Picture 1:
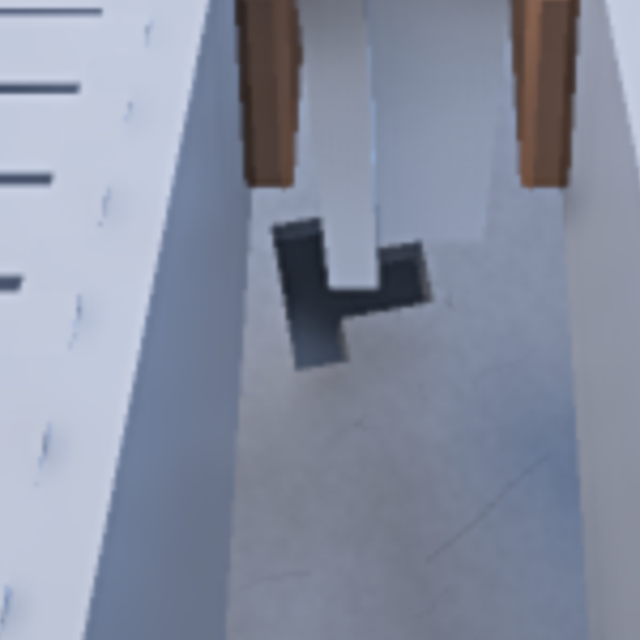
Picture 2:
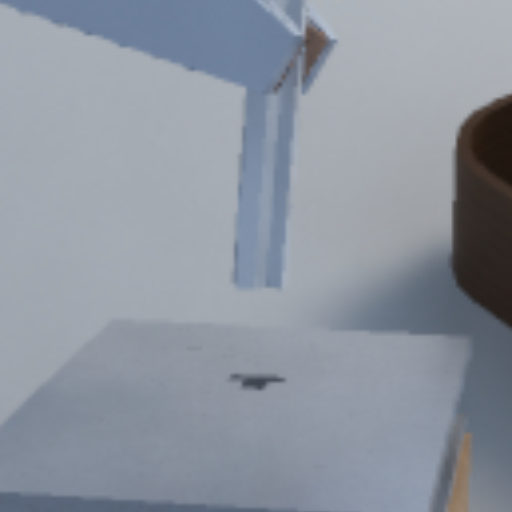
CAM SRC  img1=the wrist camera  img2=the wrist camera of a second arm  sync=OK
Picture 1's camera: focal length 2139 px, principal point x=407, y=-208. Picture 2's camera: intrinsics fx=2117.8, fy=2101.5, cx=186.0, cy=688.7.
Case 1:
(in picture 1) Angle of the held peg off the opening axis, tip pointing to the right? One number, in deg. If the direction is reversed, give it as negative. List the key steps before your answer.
Tip at x=407, y=212
20 mm back along its center line: x=407, y=64
If it were straight, that would be at x=450, y=72
The difference has a component of 43.8 px to the left
At about 24.28 px/mm, that's 43.8 / 24.28 = 1.8 mm
Its tail end leans asin(1.8 / 20) = 5° that way, so its tip points to the right
Answer: 5
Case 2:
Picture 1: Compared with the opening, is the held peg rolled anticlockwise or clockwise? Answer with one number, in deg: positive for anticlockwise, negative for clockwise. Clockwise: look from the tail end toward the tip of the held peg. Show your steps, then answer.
Across its tip, its midline runs from x=331, y=212 to x=483, y=212
Matched to the opening, that would run from x=332, y=227 to x=481, y=197
So it's rolled about 11° clockwise
Answer: -11
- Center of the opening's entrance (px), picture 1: x=355, y=284
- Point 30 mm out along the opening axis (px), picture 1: x=403, y=103
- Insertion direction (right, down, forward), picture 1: [-0.09, 0.46, 0.88]
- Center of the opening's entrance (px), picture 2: x=255, y=382
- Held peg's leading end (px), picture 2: x=253, y=287
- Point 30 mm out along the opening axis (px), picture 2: x=260, y=174
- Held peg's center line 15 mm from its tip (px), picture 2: x=261, y=180
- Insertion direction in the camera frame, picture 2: [-0.01, 0.93, 0.37]
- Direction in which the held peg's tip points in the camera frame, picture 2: [-0.06, 0.95, 0.29]
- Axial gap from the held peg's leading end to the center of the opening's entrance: 14.3 mm
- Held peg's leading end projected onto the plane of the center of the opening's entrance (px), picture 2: x=250, y=384
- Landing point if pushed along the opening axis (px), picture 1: x=384, y=286
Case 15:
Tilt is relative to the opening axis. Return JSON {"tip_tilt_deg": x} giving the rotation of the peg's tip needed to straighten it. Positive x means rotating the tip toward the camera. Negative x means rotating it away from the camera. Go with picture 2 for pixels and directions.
{"tip_tilt_deg": -4}
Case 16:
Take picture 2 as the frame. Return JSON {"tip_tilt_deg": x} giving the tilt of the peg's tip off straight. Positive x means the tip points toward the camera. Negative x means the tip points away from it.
{"tip_tilt_deg": 4}
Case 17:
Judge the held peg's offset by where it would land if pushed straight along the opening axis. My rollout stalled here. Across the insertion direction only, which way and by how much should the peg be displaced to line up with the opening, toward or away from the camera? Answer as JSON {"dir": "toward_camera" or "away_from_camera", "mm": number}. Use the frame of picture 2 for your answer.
{"dir": "away_from_camera", "mm": 1.5}
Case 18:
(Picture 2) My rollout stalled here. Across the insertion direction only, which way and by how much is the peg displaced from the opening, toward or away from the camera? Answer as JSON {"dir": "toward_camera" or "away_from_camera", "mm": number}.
{"dir": "toward_camera", "mm": 1.5}
